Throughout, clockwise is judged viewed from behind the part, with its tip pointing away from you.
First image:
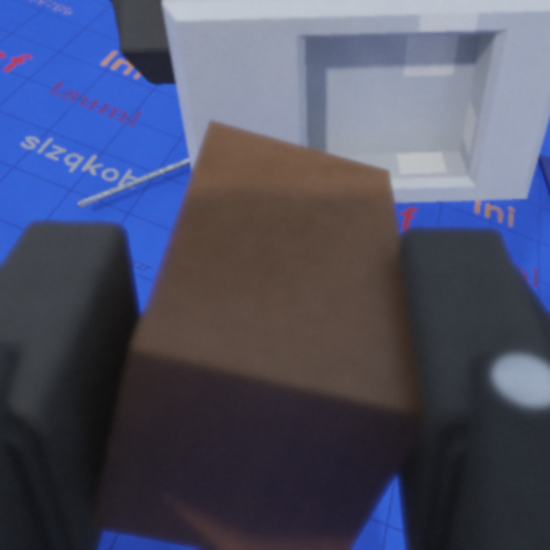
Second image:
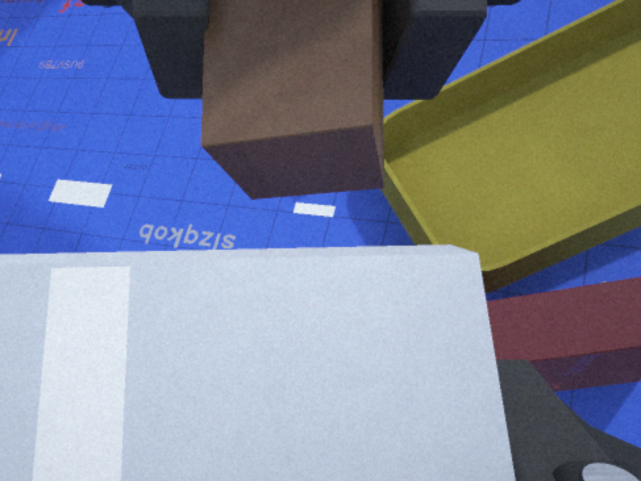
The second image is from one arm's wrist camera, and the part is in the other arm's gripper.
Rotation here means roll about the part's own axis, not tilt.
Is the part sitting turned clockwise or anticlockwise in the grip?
Clockwise
